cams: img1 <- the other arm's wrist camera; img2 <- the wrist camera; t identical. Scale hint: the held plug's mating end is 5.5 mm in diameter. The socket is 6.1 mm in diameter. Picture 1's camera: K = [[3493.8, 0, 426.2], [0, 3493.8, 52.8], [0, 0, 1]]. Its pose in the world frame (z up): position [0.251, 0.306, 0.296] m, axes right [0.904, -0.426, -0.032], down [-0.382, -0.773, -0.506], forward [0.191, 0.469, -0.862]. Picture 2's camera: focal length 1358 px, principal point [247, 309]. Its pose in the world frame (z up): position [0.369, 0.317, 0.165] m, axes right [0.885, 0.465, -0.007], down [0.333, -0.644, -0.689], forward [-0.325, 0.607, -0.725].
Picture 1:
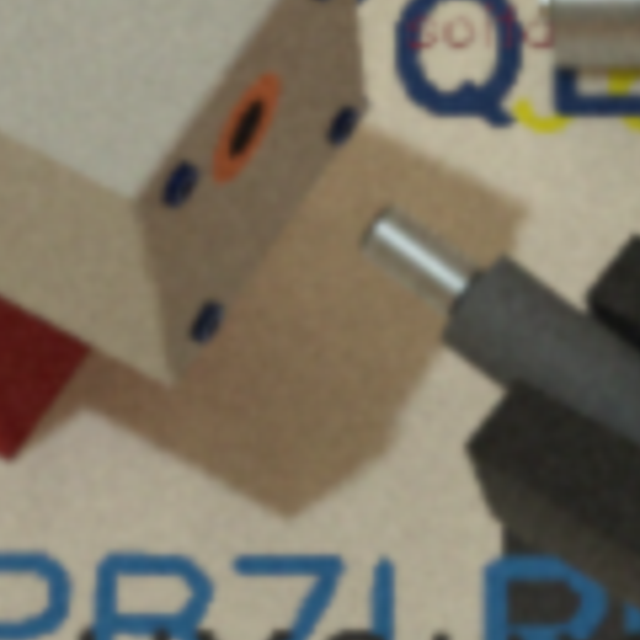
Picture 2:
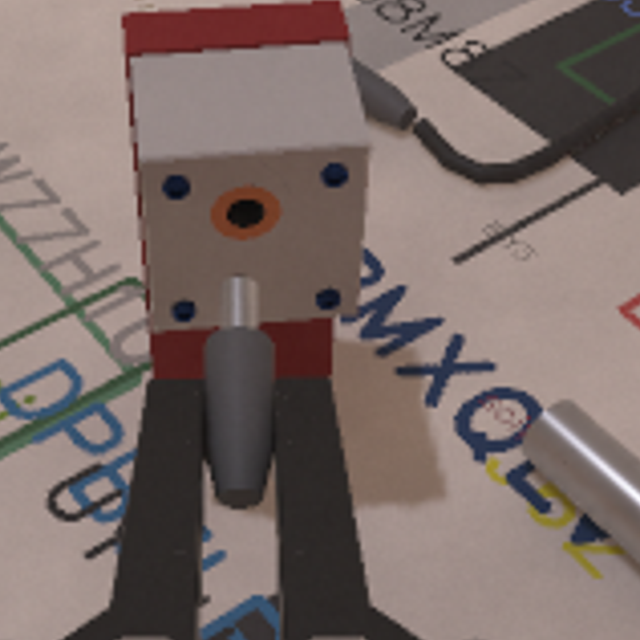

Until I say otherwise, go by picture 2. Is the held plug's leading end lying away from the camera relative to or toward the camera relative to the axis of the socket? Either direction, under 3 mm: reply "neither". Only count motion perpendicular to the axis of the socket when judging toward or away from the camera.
neither
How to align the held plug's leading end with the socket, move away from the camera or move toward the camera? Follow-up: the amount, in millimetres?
0 mm
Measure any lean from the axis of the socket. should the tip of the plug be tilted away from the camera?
yes
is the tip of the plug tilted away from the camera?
no
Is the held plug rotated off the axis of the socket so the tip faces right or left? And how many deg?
Right, 7°
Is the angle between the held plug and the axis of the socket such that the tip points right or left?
Right
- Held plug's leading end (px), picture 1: [373, 224]
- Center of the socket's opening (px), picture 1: [246, 128]
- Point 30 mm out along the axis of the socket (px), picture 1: [533, 277]
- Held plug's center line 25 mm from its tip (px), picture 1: [599, 392]
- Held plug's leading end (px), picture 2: [238, 282]
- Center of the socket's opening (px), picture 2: [245, 213]
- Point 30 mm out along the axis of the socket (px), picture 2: [267, 356]
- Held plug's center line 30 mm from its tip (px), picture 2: [239, 463]
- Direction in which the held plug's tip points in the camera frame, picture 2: [-0.01, -0.83, 0.56]
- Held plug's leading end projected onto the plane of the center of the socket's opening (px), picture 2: [229, 214]
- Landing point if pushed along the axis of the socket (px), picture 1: [230, 149]
